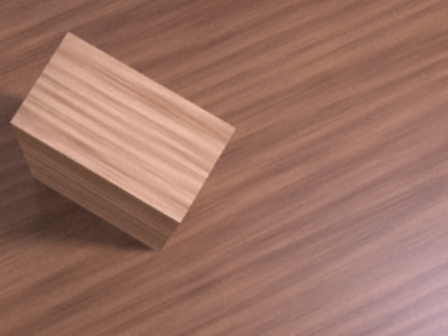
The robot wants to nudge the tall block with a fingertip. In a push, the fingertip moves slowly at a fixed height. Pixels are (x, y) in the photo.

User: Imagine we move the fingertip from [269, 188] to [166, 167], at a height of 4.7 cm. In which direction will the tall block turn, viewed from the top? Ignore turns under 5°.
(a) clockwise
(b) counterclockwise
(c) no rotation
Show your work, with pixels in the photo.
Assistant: In the photo, it goes mostly left.
The center of mass is at [119, 156].
The push's line passes through the center of mass.
Pushing left, through the center of mass, slides it with almost no turn.
Answer: c
